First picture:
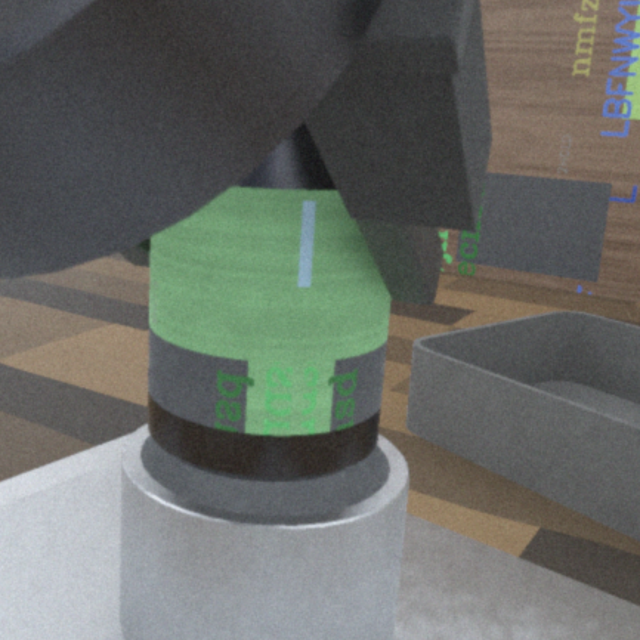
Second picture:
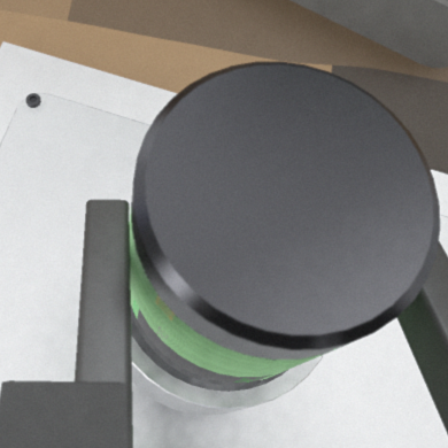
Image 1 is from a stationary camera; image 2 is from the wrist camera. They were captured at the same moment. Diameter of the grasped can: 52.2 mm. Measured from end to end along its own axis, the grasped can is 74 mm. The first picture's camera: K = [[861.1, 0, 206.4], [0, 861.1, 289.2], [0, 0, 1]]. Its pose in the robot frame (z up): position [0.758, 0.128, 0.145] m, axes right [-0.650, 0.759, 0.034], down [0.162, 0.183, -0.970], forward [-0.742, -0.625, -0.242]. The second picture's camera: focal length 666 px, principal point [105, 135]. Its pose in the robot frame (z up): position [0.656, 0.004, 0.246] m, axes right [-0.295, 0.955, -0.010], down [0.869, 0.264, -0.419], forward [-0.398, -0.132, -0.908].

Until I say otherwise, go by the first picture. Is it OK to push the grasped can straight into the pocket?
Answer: Yes. It's lined up and straight, so push it straight in.
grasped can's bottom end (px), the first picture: [261, 433]
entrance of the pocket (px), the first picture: [264, 454]
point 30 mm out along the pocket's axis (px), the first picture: [271, 330]
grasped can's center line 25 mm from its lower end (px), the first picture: [267, 328]
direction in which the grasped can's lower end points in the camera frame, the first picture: [-0.03, 0.97, 0.24]
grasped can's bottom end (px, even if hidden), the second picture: [222, 283]
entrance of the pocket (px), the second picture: [219, 281]
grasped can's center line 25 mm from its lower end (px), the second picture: [238, 260]
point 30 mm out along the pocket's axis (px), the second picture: [238, 253]
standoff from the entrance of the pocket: 5.8 mm
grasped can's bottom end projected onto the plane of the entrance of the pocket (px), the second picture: [219, 287]
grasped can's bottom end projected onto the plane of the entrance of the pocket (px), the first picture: [260, 457]
